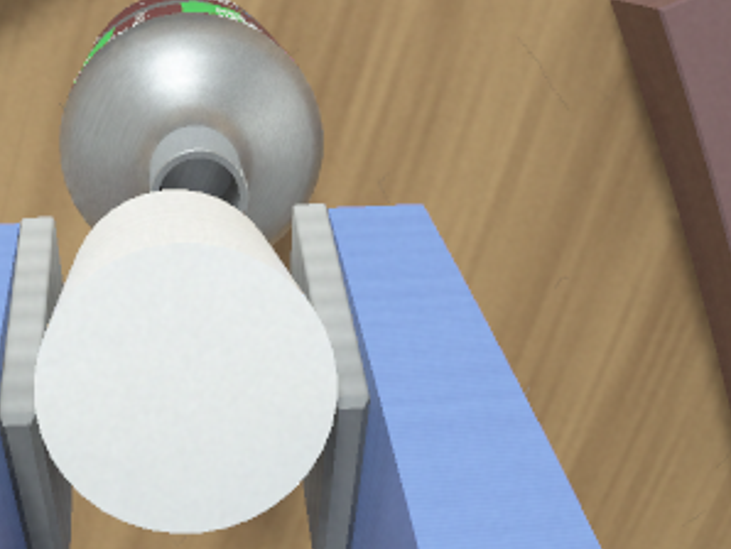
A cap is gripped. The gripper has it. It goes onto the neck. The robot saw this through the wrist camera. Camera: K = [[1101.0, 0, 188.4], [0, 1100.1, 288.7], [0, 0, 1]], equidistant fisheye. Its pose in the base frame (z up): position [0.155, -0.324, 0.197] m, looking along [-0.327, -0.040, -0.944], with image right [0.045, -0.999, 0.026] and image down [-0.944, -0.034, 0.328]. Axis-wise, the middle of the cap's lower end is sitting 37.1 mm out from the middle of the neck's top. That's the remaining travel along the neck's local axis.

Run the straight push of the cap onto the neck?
Not yet. Swing the cap's tail end 8 degrees down in the image, pivoting on its leading end. Shift the cap 3.2 mm right and 1.9 mm down in the image. Then guide it straight on.
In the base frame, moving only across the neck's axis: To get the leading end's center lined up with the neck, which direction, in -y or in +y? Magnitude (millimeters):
-y, 3.2 mm
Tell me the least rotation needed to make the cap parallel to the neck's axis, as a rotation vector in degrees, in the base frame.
[0, -8, 0]
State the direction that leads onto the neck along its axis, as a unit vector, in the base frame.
[0.00, 0.00, -1.00]
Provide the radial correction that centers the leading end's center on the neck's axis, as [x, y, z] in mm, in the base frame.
[-1.7, -3.2, 0.0]
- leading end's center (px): x=175, y=294
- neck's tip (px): x=199, y=197
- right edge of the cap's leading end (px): x=280, y=293
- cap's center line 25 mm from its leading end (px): x=185, y=385
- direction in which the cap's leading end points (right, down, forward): [-0.03, -0.19, 0.98]
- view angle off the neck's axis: 15 degrees
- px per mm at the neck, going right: 9.1
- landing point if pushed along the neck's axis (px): x=170, y=181
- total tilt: 8 degrees
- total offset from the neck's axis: 3.7 mm
